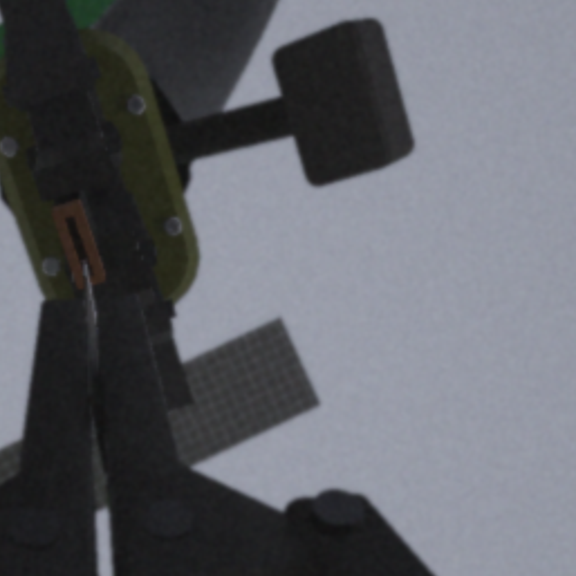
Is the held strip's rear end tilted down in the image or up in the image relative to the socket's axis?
down
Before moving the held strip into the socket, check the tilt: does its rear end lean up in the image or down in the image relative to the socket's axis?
down
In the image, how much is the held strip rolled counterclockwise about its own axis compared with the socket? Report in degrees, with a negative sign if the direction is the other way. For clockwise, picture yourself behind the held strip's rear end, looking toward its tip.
-8.2
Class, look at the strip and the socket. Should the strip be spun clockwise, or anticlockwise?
anticlockwise
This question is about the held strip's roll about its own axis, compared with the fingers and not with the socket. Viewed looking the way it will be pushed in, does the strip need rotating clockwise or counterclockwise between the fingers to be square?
clockwise
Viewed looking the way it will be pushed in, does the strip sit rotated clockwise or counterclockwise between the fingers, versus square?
counterclockwise
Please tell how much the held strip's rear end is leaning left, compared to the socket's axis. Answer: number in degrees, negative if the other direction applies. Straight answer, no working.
0.1
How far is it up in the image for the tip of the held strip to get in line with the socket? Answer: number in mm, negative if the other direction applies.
5
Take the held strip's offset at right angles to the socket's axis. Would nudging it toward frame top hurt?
No
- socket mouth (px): (79, 247)
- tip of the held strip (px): (89, 287)
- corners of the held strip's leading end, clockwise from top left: (82, 259), (85, 259), (96, 314), (92, 315)
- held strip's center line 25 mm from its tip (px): (92, 335)
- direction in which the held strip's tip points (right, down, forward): [-0.08, -0.34, 0.94]
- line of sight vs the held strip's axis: 15.5 deg
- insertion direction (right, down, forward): [-0.08, -0.32, 0.95]
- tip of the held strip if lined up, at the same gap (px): (79, 255)
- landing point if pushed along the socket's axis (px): (88, 277)
